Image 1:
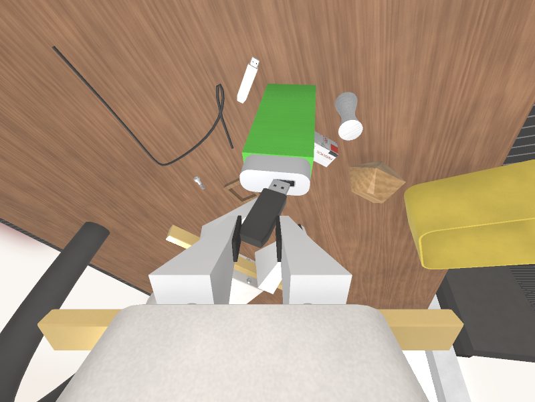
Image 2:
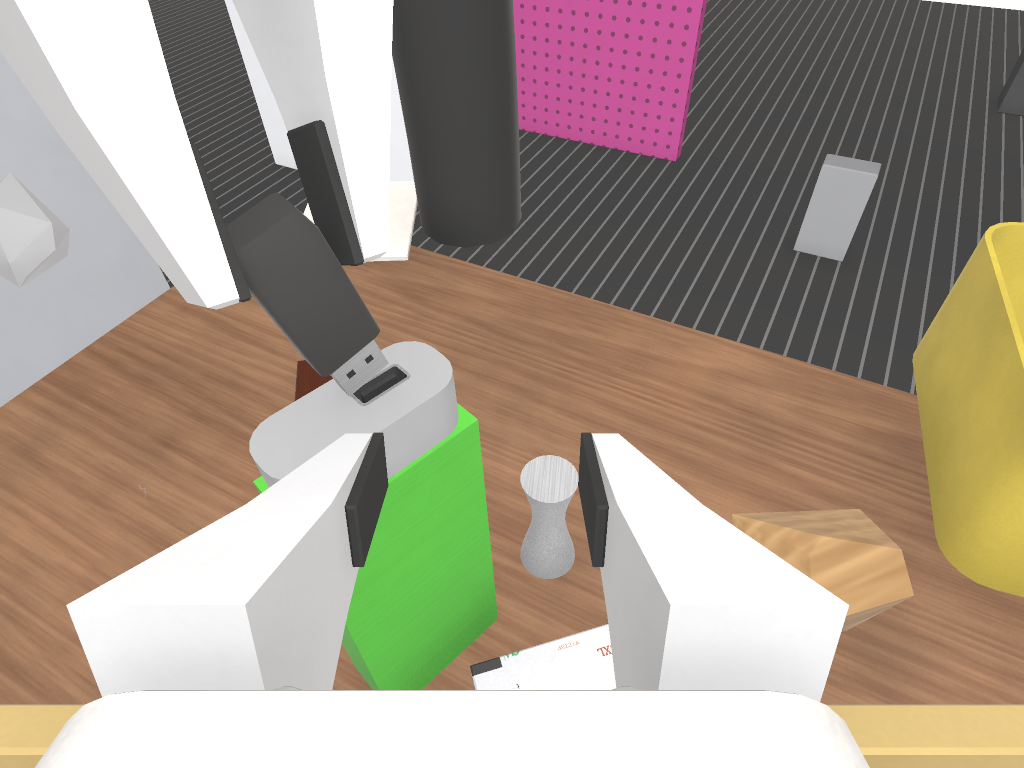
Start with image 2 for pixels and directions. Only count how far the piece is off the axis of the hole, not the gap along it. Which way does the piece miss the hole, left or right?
left

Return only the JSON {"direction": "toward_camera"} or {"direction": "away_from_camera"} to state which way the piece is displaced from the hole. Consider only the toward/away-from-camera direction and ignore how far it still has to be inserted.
{"direction": "away_from_camera"}

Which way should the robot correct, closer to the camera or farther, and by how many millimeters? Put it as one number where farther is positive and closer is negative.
-1 mm

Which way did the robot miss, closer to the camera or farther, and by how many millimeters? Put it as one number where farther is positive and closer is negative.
+1 mm

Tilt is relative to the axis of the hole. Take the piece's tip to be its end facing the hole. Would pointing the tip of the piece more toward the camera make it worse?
No

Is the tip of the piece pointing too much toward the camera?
No

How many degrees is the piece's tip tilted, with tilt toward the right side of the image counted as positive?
13.0°

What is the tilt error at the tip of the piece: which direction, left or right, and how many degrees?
Right, 13.0°
